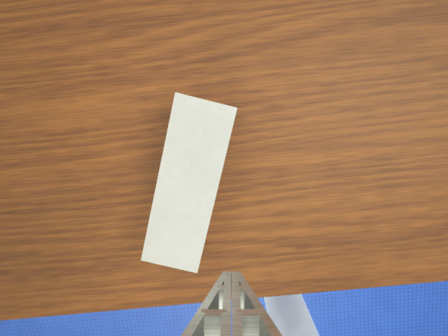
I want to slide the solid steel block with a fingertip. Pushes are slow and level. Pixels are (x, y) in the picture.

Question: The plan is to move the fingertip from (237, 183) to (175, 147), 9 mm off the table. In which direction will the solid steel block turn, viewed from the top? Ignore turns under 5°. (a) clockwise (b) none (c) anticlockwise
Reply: c
